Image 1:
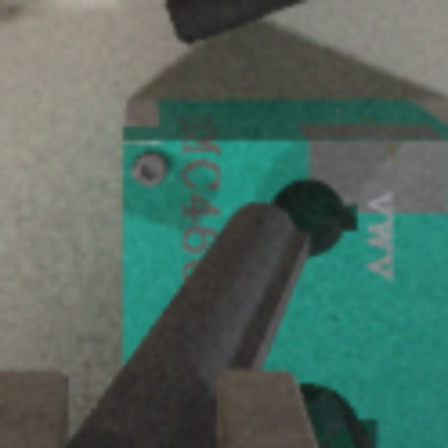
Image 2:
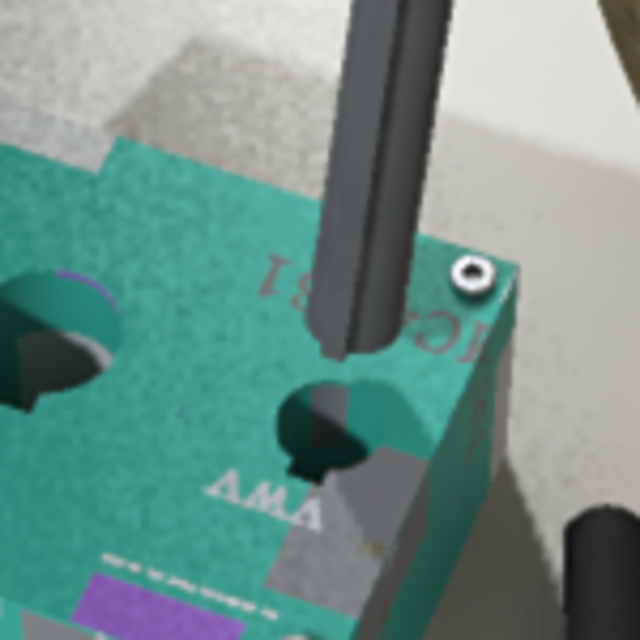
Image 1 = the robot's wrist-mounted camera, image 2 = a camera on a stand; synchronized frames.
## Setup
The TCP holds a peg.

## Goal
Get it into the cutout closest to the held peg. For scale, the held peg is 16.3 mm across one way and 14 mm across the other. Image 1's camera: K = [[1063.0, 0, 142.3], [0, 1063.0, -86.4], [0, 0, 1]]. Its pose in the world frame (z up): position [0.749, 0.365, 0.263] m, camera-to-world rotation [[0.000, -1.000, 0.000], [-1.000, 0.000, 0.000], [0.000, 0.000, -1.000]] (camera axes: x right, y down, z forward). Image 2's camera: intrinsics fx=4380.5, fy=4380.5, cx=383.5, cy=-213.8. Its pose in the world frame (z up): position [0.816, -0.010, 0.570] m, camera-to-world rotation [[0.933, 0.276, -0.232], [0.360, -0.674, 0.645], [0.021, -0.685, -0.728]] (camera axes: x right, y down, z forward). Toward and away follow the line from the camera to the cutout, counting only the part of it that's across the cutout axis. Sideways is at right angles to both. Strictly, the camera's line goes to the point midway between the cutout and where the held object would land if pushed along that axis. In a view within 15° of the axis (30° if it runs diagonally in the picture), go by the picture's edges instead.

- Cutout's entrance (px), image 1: (307, 218)
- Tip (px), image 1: (261, 238)
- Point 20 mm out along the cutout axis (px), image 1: (323, 249)
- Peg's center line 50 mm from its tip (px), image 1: (204, 336)
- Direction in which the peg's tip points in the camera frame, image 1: [0.27, 0.00, 0.96]
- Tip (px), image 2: (353, 323)
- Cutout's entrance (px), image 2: (329, 425)
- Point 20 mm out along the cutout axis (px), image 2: (331, 343)
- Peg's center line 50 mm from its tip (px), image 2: (396, 40)
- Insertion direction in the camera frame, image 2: [-0.02, 0.69, 0.73]
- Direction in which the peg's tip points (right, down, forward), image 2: [-0.12, 0.84, 0.53]
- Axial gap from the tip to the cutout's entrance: 11.1 mm
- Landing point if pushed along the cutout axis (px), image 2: (352, 368)
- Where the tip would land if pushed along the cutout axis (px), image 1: (255, 221)
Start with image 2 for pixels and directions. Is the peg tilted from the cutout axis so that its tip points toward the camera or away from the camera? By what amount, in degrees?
Toward, 15 deg
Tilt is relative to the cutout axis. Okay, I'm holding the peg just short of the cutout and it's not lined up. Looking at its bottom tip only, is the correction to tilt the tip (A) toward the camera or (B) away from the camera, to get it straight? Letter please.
B
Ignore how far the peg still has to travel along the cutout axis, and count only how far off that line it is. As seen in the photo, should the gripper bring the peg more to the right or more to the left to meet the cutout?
It should bring it more to the left.
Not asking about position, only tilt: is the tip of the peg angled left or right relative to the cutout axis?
Left
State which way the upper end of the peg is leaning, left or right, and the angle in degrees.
Right, 6 degrees
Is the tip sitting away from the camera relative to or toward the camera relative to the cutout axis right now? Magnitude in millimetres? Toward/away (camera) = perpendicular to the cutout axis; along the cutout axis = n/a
Away, 10.1 mm
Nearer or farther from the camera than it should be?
farther
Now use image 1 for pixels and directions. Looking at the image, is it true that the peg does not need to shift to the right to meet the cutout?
No
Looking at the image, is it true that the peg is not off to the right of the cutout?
Yes
